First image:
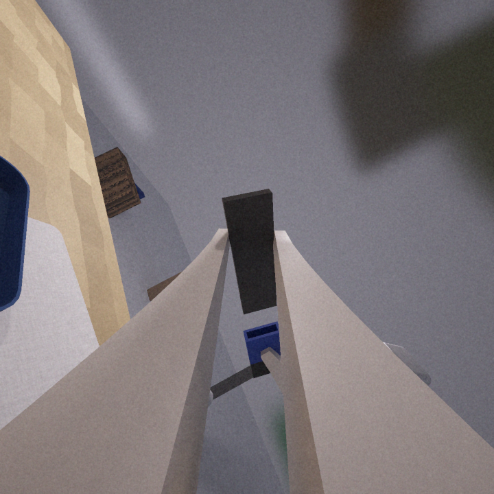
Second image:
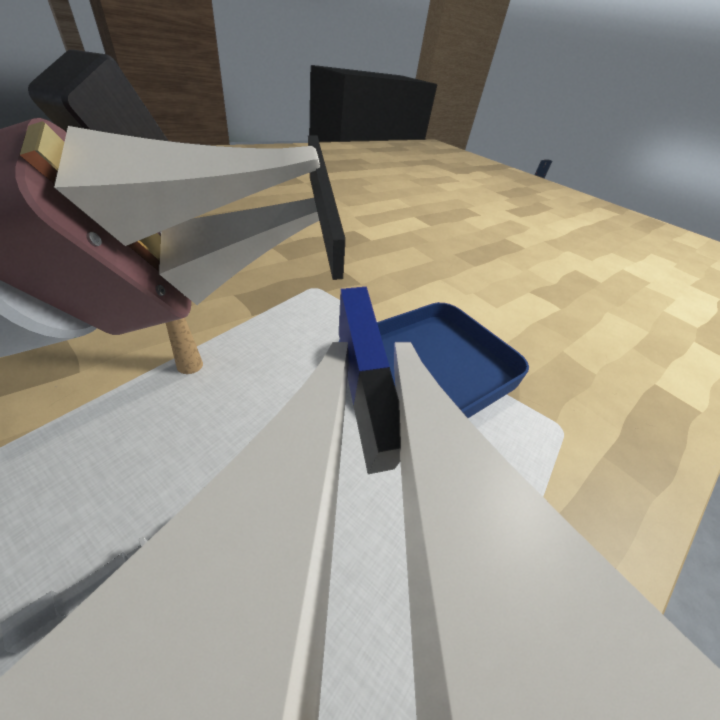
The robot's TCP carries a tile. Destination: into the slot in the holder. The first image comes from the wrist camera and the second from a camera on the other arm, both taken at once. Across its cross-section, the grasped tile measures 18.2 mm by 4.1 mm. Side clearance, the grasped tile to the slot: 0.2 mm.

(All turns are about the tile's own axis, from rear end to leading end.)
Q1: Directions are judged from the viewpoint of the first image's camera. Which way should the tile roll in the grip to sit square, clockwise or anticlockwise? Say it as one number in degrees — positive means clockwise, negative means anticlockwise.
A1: 16

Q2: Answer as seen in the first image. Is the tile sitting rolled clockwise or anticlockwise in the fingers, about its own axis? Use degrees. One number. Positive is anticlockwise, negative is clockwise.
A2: 16

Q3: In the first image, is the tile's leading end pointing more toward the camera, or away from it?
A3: away

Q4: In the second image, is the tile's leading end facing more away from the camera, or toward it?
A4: toward
